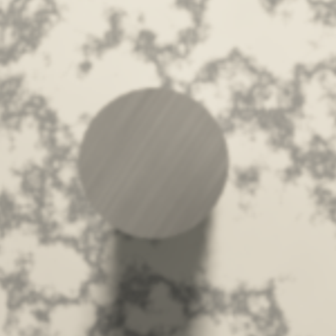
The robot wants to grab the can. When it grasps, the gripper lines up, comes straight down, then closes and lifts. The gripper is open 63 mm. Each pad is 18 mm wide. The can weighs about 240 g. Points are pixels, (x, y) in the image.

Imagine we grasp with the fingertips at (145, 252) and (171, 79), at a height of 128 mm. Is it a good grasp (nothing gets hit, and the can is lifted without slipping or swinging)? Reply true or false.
true
